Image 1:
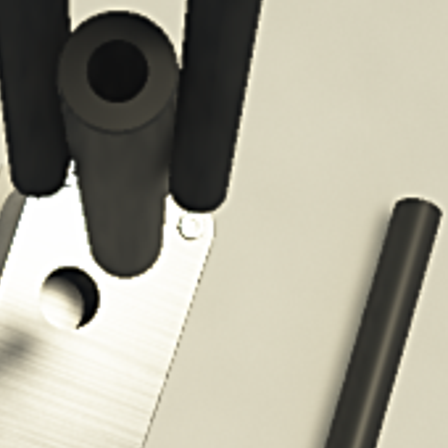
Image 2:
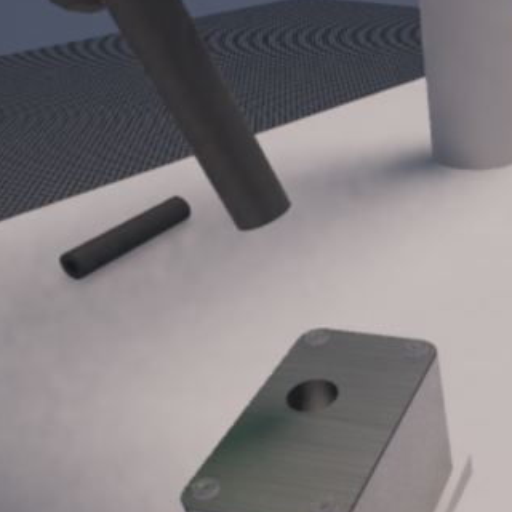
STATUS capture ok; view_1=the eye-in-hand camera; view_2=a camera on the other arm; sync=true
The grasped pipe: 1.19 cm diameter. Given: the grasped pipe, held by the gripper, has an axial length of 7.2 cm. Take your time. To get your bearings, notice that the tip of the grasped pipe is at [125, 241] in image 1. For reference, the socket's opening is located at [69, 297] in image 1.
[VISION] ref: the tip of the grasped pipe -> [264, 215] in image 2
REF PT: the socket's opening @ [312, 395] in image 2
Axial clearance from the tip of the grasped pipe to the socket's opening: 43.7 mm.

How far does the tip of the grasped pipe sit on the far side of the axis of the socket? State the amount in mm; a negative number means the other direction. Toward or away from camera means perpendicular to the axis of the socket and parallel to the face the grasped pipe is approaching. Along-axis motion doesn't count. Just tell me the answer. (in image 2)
3.6
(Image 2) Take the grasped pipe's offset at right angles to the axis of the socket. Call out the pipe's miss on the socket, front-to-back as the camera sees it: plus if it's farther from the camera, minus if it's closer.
+3.6 mm
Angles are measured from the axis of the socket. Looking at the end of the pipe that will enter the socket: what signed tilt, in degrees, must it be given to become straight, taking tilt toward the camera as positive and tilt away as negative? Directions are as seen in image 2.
-7.2°
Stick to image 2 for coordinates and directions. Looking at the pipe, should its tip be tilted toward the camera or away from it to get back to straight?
away
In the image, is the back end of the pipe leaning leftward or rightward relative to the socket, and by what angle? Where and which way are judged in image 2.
Leftward, 14.5°
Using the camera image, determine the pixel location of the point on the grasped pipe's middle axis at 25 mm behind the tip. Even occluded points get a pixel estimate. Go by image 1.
[123, 199]
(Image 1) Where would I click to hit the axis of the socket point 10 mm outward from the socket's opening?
[81, 291]
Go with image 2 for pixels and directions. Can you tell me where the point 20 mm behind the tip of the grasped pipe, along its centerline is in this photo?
[209, 118]
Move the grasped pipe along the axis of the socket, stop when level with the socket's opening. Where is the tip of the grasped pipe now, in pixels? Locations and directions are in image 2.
[310, 386]
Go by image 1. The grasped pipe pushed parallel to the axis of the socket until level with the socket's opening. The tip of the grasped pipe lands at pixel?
[65, 278]
